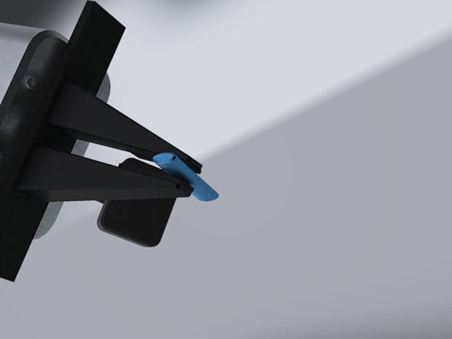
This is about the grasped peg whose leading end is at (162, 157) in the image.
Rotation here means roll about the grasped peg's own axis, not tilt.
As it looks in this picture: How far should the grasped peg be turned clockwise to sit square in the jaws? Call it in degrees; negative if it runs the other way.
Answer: 15
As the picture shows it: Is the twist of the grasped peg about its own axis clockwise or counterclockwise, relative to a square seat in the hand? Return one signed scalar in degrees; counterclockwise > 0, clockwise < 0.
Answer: 15
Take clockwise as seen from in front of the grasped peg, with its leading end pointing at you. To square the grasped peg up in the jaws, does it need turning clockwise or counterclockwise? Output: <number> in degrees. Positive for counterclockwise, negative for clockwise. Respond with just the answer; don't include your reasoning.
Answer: -15
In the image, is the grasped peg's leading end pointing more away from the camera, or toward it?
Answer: Toward
